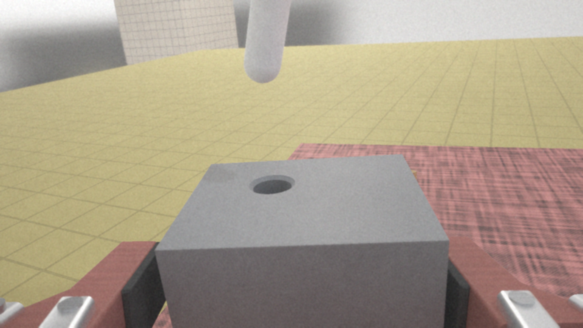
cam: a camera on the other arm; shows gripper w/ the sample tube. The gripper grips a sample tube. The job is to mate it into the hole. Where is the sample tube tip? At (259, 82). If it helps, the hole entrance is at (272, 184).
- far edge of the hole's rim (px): (271, 176)
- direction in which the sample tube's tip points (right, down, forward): [-0.16, 0.91, 0.38]
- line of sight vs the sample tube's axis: 78°
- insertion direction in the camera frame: [0.08, 0.93, 0.36]
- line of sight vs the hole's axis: 66°
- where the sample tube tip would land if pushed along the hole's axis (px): (270, 186)
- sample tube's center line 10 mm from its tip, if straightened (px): (255, 41)
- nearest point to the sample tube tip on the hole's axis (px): (261, 81)
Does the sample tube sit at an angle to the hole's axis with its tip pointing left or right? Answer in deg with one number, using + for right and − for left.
-14
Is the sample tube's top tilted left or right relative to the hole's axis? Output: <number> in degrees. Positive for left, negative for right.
-14
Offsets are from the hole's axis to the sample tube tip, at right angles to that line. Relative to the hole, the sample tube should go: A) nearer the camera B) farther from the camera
B
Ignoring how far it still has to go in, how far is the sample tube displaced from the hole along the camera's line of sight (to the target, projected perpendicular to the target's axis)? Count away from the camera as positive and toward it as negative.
-1.5 mm
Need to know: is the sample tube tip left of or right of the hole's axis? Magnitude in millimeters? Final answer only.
0.4 mm left
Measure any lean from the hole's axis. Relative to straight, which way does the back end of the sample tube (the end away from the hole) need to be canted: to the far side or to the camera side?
Far side
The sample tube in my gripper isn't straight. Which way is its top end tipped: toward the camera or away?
Toward the camera.
